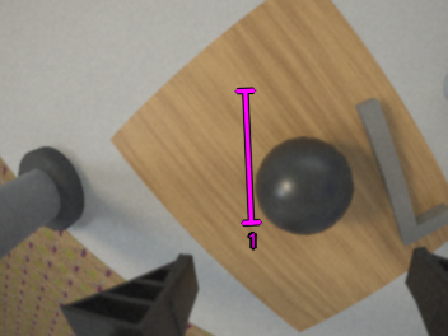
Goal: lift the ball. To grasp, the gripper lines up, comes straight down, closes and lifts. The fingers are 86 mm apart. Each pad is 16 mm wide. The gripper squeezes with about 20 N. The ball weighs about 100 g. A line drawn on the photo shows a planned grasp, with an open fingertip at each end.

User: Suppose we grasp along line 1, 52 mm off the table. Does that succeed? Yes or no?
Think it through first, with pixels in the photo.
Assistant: Open fingertips: [245, 90] and [251, 222]
Way in: clear.
The fingers overlap it by 2 mm from their tips.
They only catch its edge, so the first finger pushes it aside.
Answer: No
